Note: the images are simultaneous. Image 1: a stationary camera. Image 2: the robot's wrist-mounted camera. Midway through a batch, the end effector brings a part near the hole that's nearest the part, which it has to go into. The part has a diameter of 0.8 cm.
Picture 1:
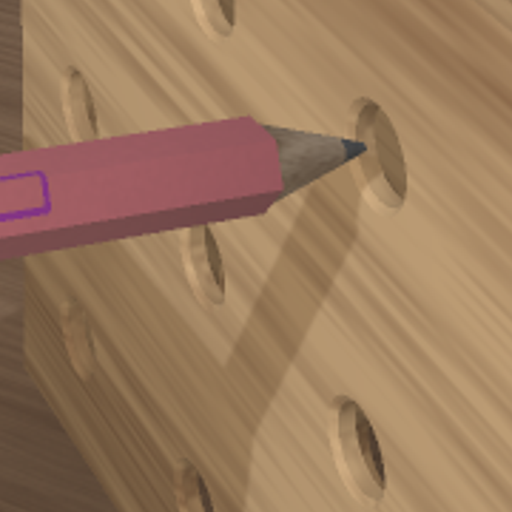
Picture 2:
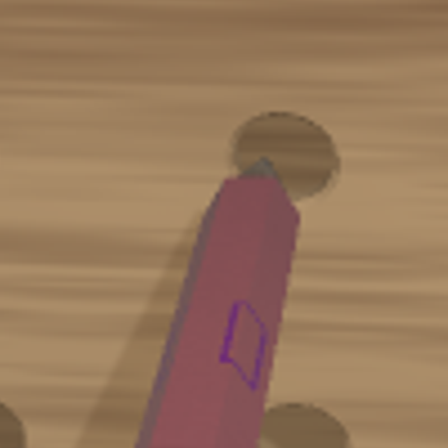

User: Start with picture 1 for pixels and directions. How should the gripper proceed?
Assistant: Swing the part's rear end 3 degrees toward the bottom of the picture and 7 degrees to the far side, pivoting on its leading end. Move the part 1.0 mm toward the bottom of the picture and 1.1 mm to the near side. Then push it straight in.
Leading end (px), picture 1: [363, 147]
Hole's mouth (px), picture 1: [375, 157]
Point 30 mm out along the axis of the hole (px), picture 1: [37, 233]
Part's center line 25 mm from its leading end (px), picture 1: [96, 191]
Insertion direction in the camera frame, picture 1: [0.95, -0.17, 0.26]
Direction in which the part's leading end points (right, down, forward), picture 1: [0.93, -0.10, 0.36]
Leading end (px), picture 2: [265, 162]
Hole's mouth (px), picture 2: [282, 162]
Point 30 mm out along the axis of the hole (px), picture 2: [216, 378]
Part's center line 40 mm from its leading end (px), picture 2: [203, 415]
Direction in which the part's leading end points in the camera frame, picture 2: [-0.01, -0.27, 0.96]
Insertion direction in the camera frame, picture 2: [0.06, -0.37, 0.93]
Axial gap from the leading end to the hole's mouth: 0.2 mm
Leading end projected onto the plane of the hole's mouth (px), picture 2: [265, 161]
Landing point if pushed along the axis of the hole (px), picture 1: [365, 146]
